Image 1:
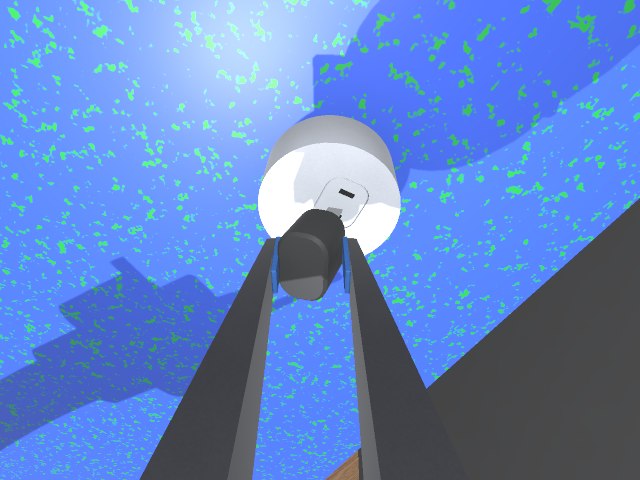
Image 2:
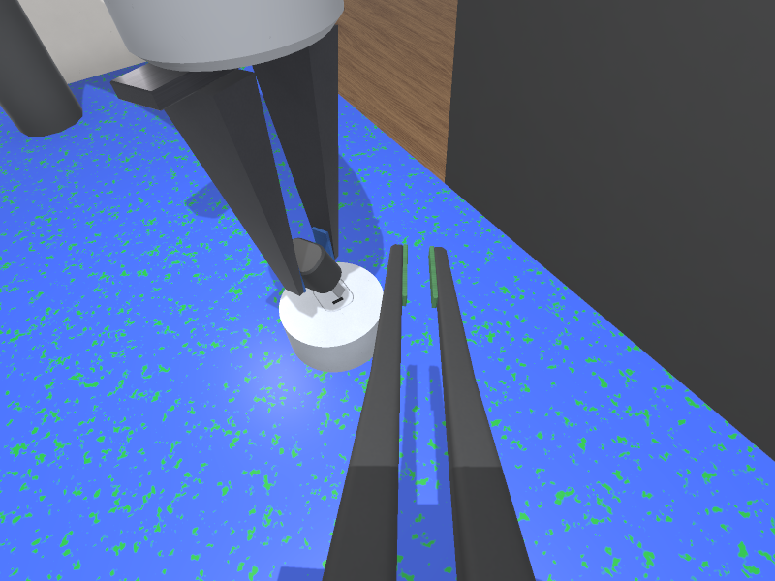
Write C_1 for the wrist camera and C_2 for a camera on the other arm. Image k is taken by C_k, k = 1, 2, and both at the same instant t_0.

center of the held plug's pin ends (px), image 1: (334, 222)
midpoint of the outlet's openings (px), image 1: (340, 204)
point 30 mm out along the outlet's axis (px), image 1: (340, 244)
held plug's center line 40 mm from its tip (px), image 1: (303, 266)
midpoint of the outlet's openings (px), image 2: (333, 294)
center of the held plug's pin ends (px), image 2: (334, 290)
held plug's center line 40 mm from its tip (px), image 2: (301, 257)
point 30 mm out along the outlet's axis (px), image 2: (326, 262)
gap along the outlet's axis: 0.88 cm
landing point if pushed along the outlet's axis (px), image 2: (336, 299)
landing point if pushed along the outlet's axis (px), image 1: (334, 211)
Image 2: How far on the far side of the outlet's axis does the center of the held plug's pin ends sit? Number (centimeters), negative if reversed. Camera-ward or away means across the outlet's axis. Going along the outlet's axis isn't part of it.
-0.45
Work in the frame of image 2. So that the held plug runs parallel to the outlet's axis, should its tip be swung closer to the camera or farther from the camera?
closer
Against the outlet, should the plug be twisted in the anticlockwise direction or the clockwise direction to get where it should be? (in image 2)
clockwise
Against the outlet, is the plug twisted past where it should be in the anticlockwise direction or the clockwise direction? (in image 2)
anticlockwise
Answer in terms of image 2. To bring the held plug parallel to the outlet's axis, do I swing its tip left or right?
left
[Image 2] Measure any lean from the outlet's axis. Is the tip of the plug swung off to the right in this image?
Yes.
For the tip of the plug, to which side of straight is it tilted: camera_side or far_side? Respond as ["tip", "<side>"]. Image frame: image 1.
["tip", "far_side"]
